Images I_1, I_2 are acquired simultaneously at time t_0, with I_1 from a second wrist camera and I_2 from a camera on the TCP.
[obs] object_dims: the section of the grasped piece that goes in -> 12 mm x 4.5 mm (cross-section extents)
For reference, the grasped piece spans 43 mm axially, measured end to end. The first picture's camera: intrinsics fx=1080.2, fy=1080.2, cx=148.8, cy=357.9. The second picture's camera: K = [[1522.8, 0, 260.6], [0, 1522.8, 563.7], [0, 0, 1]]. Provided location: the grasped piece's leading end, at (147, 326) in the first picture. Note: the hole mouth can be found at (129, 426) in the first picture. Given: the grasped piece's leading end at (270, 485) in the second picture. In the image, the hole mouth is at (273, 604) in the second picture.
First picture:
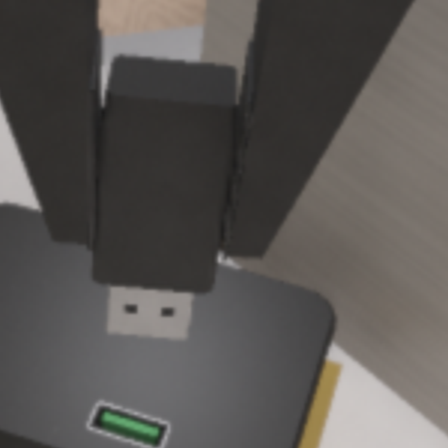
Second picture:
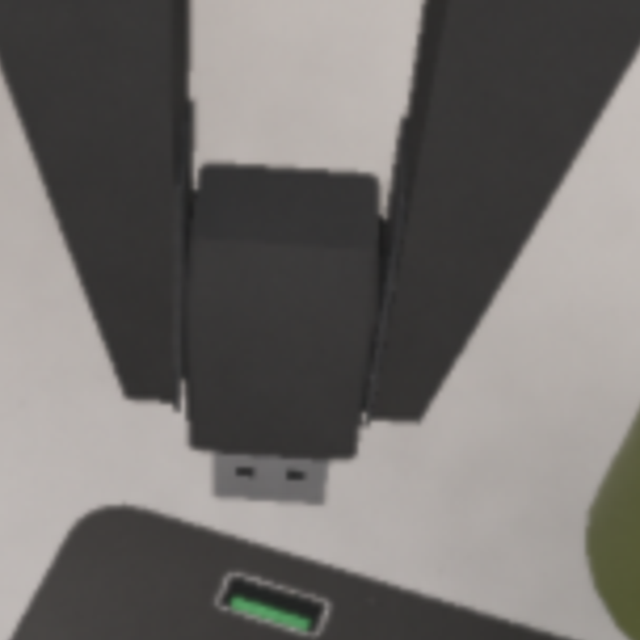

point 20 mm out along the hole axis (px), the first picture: (132, 358)
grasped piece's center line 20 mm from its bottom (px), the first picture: (158, 224)
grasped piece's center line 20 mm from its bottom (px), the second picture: (276, 372)
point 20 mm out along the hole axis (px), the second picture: (284, 499)
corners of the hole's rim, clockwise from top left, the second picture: (231, 574), (327, 604), (315, 635), (218, 604)
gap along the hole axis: 25 mm
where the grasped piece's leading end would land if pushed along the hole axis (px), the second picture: (256, 619)
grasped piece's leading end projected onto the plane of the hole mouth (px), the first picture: (140, 414)

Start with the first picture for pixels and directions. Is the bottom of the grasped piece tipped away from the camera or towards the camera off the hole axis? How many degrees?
7 degrees towards

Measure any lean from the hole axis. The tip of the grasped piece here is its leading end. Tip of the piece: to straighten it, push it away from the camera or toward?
Away

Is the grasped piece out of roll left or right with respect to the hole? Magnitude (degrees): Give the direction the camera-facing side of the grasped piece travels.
15 degrees right

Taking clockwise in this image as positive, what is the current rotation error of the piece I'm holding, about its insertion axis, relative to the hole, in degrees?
-15°

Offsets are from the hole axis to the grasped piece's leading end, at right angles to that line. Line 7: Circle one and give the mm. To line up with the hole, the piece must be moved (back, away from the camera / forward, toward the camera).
Forward, toward the camera, 2 mm
